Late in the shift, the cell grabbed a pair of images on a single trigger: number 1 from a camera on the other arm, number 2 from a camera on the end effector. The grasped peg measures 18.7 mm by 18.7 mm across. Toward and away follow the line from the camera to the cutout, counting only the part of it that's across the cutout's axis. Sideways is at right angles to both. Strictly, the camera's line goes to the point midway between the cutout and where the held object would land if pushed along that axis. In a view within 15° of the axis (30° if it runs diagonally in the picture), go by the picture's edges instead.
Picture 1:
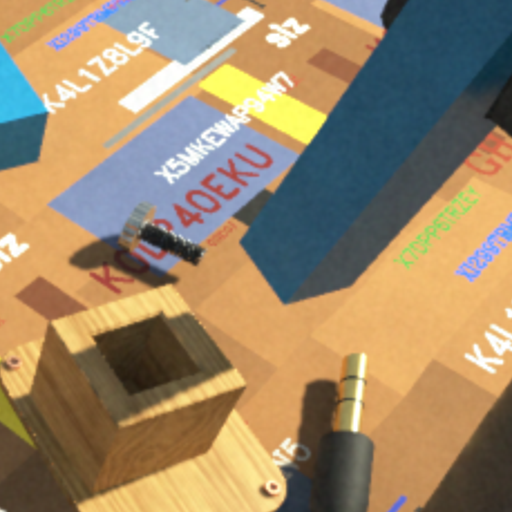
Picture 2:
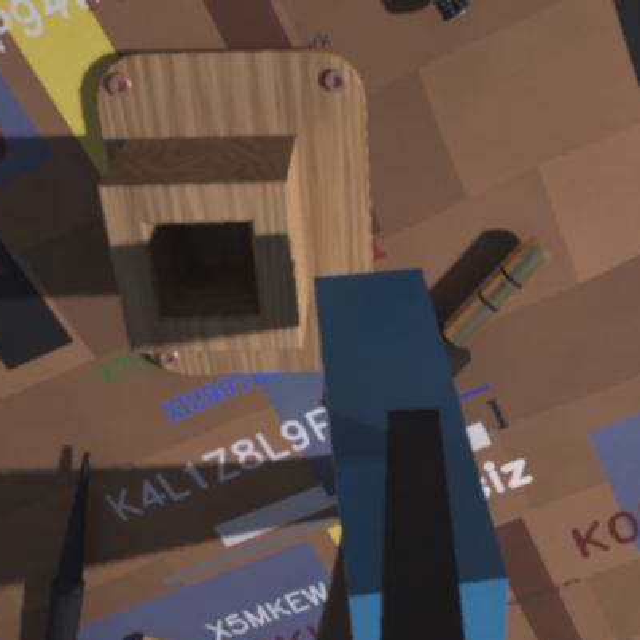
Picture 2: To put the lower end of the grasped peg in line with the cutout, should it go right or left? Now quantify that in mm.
31 mm left
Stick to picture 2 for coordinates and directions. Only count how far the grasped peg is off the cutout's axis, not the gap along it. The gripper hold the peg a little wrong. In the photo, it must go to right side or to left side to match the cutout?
Left side
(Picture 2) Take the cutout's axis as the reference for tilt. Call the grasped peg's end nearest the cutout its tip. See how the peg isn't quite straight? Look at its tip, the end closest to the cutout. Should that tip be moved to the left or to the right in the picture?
Right
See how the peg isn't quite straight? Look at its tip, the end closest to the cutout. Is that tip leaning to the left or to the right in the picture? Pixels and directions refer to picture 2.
Left
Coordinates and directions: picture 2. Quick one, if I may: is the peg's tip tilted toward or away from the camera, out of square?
Toward
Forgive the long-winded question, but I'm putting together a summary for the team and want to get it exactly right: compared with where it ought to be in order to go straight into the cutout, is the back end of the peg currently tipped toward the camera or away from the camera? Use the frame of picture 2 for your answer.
Away
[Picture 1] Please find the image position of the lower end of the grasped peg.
(294, 264)
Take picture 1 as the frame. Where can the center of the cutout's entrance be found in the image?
(146, 351)
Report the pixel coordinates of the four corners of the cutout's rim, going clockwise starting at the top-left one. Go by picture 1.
(91, 334), (160, 312), (202, 369), (131, 393)
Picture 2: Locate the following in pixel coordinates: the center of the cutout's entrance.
(204, 272)
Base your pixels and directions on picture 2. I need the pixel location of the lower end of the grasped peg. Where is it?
(370, 319)
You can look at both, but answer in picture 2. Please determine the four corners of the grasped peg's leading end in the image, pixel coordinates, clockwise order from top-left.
(312, 277), (422, 267), (424, 358), (322, 368)
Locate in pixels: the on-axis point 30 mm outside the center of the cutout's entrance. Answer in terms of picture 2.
(180, 347)
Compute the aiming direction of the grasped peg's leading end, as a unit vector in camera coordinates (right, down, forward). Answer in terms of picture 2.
[-0.15, -0.65, 0.75]
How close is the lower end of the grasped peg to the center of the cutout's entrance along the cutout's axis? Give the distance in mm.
18 mm
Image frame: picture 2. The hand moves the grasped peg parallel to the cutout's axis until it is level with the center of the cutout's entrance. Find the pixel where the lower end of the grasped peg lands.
(370, 276)
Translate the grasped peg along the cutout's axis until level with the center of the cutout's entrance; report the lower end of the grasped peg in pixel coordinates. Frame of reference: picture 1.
(263, 319)
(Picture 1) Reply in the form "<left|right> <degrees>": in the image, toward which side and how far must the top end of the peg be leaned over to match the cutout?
left 8
